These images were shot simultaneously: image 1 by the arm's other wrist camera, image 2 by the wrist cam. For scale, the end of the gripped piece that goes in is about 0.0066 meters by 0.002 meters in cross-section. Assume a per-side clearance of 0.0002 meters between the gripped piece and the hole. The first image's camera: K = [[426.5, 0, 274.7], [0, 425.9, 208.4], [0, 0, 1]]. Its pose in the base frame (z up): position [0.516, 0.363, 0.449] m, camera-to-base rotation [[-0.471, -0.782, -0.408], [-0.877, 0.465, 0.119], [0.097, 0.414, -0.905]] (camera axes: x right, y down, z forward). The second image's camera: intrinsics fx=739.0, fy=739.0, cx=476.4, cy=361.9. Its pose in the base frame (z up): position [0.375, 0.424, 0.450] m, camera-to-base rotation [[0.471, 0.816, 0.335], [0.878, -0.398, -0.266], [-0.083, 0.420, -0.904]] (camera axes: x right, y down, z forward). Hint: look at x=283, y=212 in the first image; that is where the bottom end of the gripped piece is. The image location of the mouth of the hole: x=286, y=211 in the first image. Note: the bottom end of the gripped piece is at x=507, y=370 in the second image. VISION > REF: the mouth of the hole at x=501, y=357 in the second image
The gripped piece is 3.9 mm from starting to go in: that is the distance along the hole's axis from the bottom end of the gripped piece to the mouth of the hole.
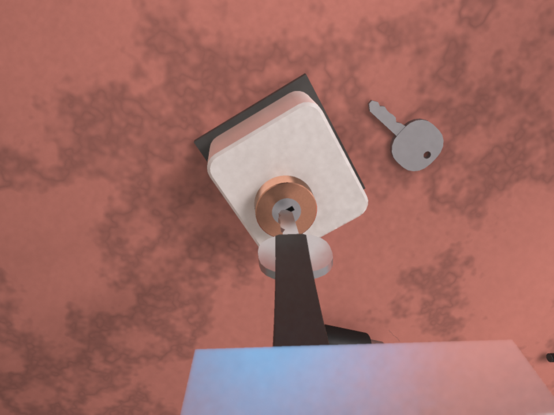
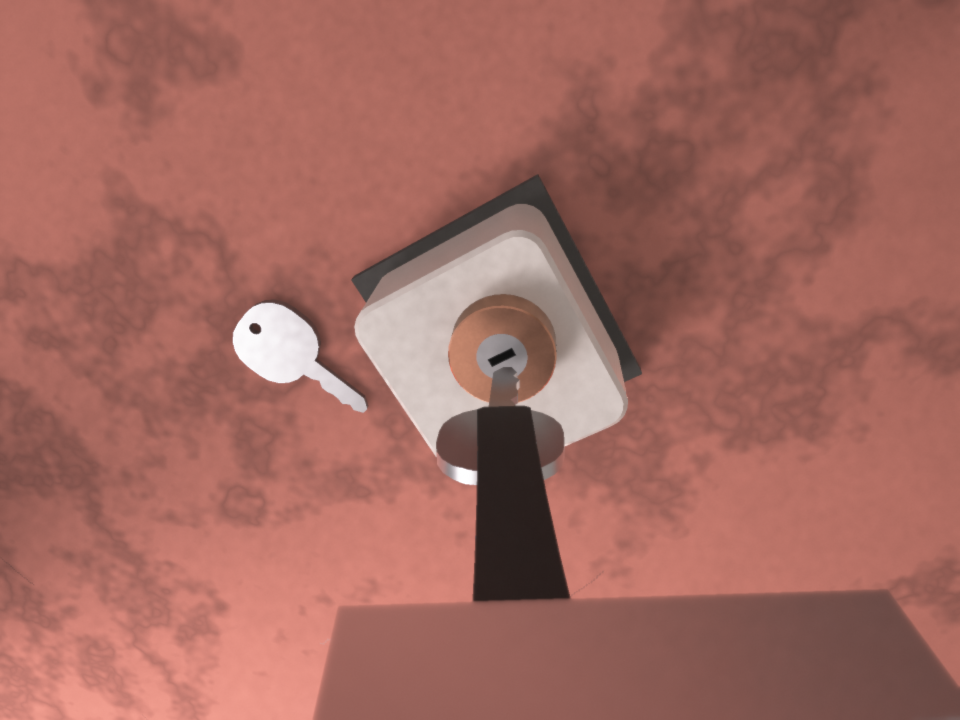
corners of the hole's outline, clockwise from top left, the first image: x=278, y=213, x=292, y=205, x=294, y=209, x=280, y=217
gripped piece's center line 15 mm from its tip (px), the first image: x=288, y=228
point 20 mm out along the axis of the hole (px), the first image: x=292, y=233
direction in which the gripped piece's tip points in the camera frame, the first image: [-0.09, -0.43, 0.90]
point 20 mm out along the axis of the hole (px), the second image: x=497, y=394
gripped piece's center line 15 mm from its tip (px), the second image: x=505, y=398
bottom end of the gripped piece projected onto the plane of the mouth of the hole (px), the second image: x=508, y=363
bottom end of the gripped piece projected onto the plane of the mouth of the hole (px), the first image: x=282, y=208

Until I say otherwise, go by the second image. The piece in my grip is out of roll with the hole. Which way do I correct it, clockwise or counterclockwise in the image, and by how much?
Counterclockwise, by 28°.

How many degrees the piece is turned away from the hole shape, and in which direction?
28° clockwise

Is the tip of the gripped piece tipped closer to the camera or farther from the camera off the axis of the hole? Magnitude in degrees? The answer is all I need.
farther, 1 deg

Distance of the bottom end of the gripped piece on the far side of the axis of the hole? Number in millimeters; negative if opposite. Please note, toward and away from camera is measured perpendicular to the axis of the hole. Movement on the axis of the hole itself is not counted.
1.6

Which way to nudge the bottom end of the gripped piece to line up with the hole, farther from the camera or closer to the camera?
closer
